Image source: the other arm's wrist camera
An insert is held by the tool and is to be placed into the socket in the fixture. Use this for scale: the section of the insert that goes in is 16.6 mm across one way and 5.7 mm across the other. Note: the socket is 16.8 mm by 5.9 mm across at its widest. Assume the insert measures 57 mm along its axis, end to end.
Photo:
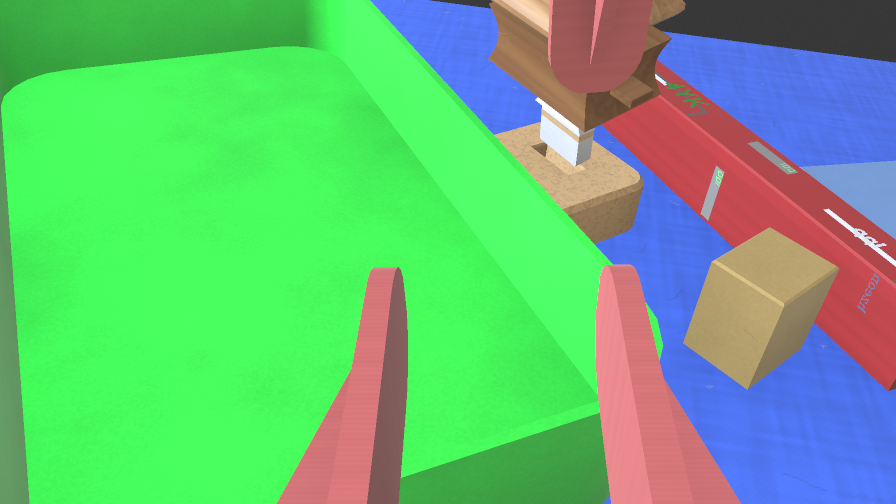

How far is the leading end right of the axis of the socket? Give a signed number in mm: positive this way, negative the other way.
1.5

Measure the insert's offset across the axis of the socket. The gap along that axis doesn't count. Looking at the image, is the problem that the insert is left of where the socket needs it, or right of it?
It's right of it.

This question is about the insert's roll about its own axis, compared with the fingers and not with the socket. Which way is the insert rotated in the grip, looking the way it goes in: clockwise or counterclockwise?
counterclockwise

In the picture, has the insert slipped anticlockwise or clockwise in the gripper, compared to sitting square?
anticlockwise

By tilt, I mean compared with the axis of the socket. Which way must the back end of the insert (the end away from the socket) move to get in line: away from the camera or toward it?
Away from the camera

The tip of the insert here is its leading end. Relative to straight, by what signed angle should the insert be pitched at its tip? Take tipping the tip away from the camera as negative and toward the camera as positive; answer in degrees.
+10°

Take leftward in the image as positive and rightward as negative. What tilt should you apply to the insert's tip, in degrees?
4°

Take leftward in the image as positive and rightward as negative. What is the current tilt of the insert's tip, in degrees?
-4°
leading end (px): (564, 149)
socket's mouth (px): (557, 157)
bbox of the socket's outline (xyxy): [533, 142, 583, 173]
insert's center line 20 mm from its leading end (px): (570, 94)
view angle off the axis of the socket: 59°
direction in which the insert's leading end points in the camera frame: [0.02, 0.68, 0.73]
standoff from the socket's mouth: 2.3 mm
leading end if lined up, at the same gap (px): (559, 150)
